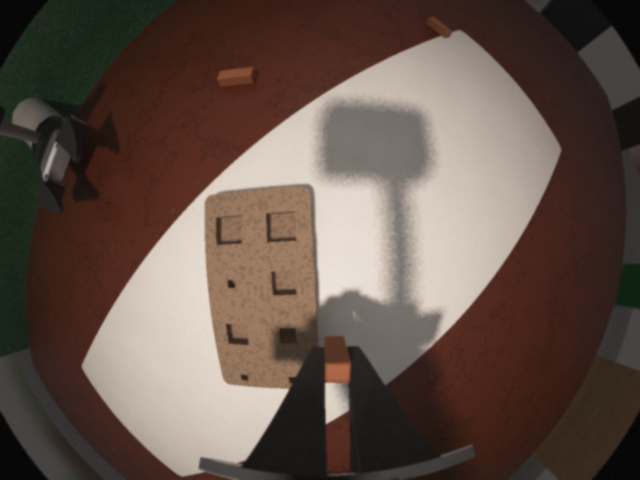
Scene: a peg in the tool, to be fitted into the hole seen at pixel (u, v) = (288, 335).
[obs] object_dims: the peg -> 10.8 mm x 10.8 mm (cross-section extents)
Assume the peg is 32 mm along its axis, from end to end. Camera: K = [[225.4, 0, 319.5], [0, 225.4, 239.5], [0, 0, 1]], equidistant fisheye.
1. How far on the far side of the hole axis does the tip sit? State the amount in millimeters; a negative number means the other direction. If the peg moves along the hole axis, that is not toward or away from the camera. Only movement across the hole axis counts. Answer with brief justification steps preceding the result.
Tip at x=333, y=344, hole at x=288, y=335
Gap along the axis ≈ 20.9 mm
Pushed straight in, it lands at x=331, y=331
Its miss has a component of 9.8 px closer to the camera
Scale that way ≈ 1.39 px/mm
Offset = 9.8 / 1.39 = 7.1 mm
So: -7.1
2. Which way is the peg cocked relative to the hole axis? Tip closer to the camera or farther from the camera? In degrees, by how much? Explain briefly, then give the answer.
If it were straight, the peg would be seen about 25° from end-on
It's seen about 25° from end-on
Its rear end leans 25 - 25 = 0°
So: 0 degrees
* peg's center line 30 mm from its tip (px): x=337, y=371
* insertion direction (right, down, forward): [0.00, 0.03, 1.00]
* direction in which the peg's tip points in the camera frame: [0.00, 0.03, 1.00]
